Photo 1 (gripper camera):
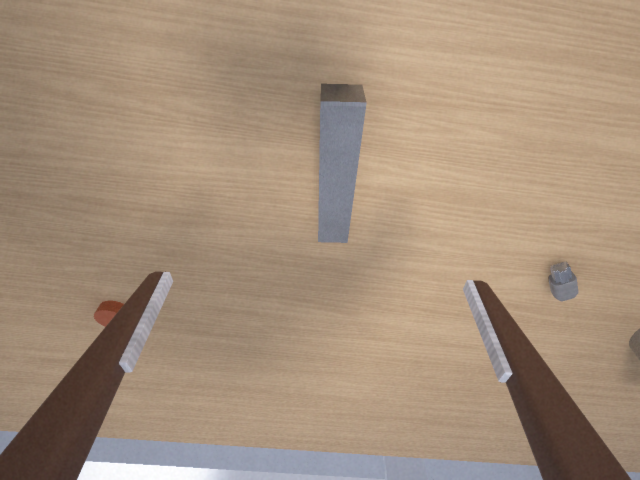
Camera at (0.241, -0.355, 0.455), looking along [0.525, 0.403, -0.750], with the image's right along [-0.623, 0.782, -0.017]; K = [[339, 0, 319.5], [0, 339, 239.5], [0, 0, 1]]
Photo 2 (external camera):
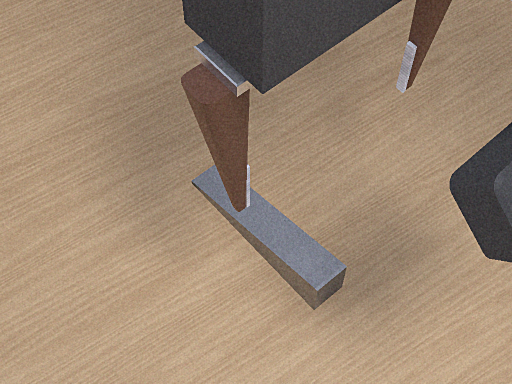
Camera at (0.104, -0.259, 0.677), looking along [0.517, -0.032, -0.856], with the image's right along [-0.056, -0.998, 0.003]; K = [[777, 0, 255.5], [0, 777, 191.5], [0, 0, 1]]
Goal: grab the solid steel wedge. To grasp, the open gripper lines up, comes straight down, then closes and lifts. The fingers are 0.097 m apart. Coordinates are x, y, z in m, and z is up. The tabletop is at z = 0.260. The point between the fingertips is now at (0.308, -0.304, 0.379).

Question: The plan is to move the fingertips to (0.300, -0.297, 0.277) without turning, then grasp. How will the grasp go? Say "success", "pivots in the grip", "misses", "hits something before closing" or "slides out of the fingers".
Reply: success

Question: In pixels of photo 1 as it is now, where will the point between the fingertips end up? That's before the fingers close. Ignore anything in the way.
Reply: (341, 139)

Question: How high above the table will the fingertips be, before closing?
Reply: 0.017 m
